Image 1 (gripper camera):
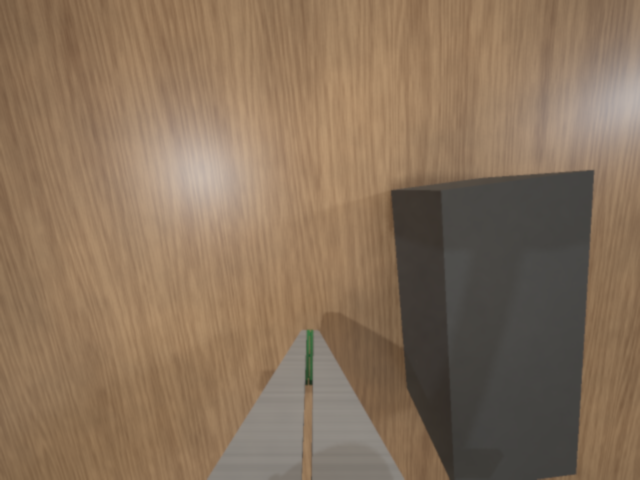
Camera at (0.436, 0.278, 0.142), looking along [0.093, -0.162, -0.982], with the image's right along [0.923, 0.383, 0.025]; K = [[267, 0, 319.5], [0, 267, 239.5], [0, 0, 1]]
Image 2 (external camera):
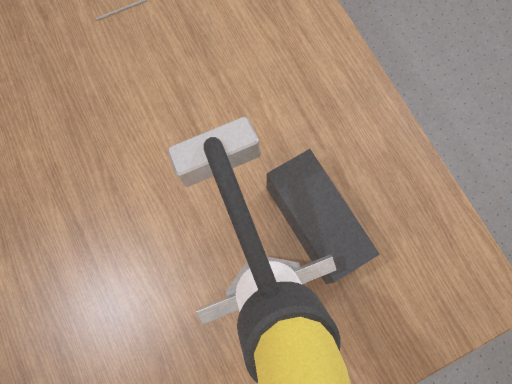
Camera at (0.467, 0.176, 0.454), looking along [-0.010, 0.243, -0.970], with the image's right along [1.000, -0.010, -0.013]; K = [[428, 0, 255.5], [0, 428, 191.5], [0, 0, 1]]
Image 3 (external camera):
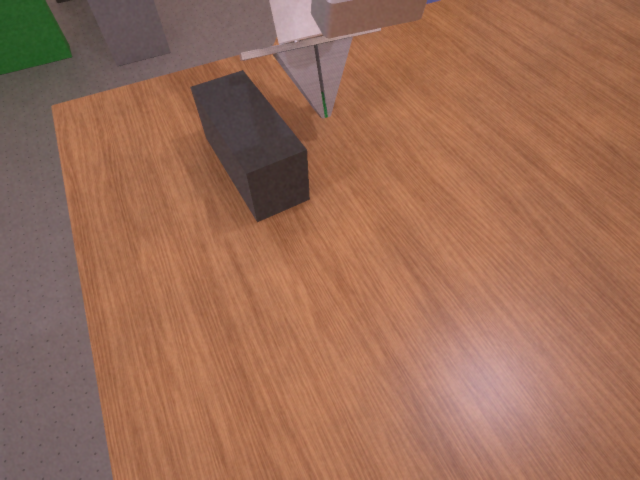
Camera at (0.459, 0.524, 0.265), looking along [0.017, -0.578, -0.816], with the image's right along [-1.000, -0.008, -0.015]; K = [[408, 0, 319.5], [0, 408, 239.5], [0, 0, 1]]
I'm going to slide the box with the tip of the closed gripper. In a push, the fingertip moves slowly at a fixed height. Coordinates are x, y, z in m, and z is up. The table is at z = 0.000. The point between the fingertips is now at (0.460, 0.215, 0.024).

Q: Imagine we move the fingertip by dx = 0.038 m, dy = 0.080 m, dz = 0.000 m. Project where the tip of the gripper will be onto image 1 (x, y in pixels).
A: (455, 208)

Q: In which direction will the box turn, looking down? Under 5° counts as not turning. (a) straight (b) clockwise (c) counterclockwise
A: b

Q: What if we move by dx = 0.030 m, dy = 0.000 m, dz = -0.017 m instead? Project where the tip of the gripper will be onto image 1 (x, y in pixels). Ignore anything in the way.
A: (360, 335)

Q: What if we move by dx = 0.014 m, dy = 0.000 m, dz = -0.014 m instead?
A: (334, 328)
